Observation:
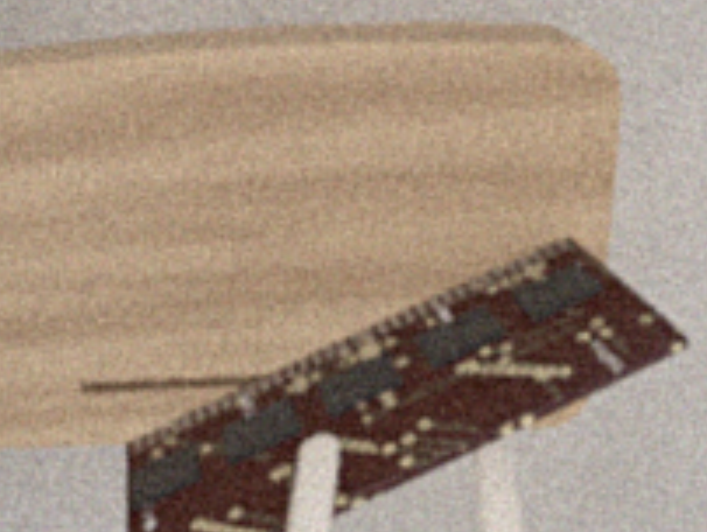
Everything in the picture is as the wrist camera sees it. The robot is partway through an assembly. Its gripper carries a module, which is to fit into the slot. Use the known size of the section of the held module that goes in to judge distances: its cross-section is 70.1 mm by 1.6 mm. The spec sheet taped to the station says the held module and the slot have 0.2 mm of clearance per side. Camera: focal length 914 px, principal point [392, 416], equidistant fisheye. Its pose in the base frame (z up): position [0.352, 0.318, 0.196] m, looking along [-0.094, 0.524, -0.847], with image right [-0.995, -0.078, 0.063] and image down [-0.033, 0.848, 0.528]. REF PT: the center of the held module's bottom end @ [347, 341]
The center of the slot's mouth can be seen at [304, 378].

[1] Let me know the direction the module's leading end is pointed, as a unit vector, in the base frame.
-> [0.19, 0.02, -0.98]
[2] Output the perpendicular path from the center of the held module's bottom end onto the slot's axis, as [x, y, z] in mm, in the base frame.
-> [6.0, 10.3, 0.0]
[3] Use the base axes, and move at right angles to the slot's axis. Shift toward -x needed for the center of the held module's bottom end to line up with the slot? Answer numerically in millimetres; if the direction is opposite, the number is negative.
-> -6
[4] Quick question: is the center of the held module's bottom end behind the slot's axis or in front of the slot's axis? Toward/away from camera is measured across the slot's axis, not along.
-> In front
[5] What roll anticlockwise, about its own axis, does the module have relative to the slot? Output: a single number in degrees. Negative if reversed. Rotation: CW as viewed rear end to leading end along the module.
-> 21
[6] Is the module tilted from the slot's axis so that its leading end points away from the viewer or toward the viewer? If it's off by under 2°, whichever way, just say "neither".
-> neither
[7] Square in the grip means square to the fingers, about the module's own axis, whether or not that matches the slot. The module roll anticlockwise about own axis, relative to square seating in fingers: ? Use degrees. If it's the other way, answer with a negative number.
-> 21
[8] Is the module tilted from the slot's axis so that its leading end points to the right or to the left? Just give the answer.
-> Left
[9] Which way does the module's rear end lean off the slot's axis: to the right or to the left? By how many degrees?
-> Right, 11°
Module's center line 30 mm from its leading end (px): [403, 456]
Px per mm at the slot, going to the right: 6.6
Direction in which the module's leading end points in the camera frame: [-0.25, -0.51, 0.83]
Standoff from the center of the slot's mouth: 7 mm
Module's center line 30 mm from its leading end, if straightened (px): [353, 463]
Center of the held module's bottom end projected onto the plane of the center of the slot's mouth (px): [346, 319]
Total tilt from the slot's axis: 11°
